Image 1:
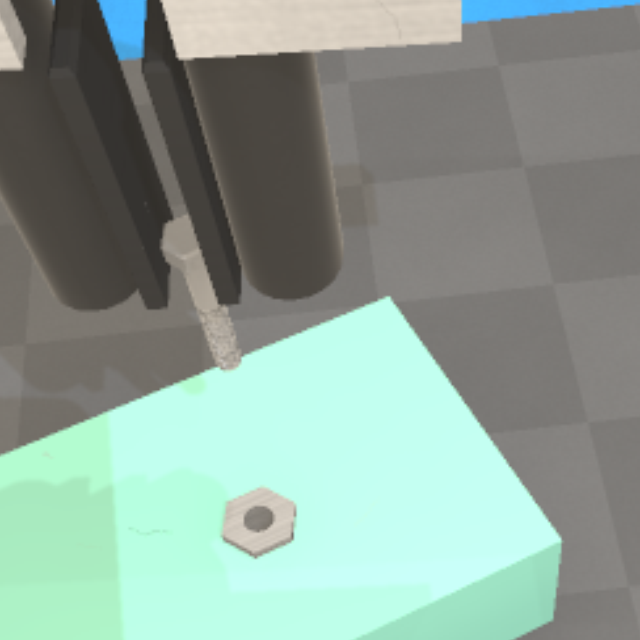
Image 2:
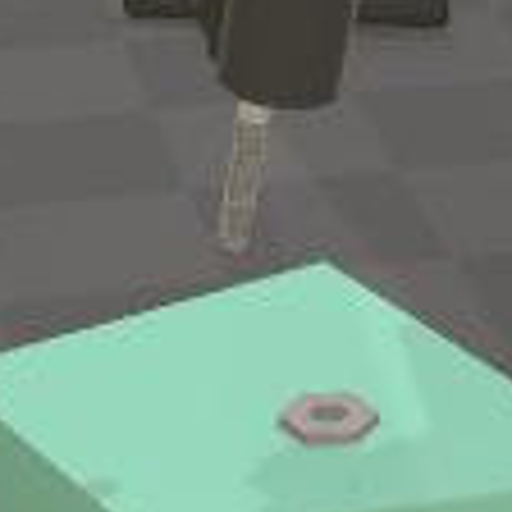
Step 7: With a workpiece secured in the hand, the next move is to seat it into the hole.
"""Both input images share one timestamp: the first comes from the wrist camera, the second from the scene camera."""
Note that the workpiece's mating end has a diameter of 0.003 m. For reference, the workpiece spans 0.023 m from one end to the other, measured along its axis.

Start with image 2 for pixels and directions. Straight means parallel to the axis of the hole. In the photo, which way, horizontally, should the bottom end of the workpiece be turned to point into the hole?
Right
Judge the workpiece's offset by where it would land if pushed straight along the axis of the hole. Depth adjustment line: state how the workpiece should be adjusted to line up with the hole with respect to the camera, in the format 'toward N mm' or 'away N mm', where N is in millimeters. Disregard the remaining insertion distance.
away 2.0 mm
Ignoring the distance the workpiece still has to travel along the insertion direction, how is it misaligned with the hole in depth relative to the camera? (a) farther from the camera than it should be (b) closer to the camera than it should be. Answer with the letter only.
b
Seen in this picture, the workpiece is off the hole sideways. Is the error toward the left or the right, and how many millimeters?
Toward the left, 8.7 mm
